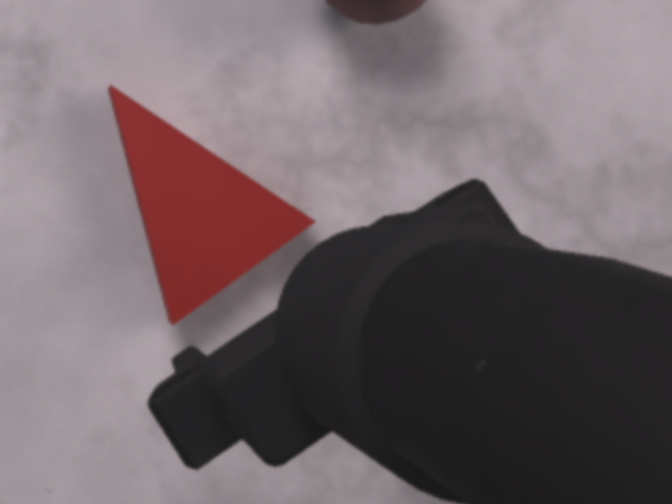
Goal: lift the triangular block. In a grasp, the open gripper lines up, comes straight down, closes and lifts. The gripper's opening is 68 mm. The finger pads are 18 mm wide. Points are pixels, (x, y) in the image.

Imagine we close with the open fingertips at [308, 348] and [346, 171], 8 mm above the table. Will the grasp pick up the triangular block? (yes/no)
no
